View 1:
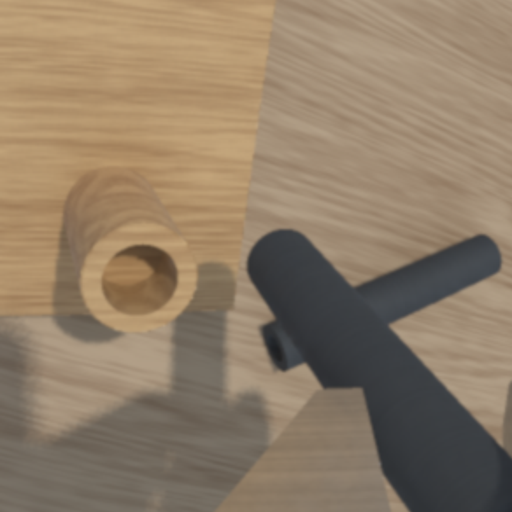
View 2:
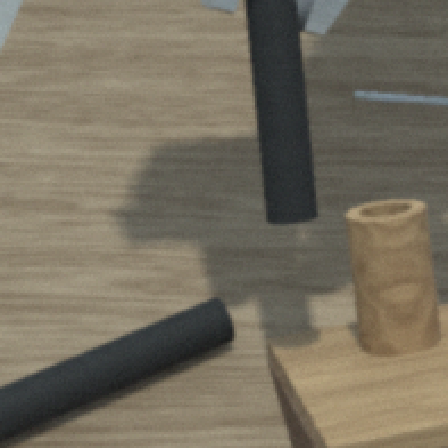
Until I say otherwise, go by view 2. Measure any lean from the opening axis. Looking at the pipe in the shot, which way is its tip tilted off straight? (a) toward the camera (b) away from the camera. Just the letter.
a
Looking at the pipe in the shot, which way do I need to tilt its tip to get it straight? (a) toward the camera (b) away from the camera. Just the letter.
b
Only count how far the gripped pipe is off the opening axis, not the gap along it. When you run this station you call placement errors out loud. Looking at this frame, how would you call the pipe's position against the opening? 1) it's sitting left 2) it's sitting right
1
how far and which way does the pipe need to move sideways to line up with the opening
26 mm right
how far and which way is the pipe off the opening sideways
26 mm left
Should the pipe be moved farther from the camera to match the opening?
Yes
